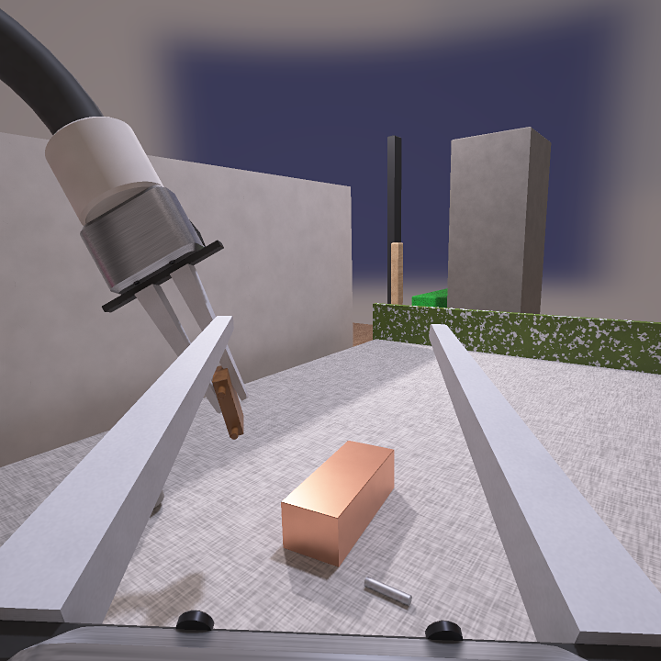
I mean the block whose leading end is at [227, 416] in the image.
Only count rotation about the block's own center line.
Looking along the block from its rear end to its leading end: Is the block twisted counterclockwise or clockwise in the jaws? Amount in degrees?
Counterclockwise, 17.0°
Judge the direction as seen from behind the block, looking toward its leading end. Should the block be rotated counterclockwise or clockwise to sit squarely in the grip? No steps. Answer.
Clockwise
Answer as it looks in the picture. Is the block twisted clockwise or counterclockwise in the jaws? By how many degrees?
Clockwise, 17.0°
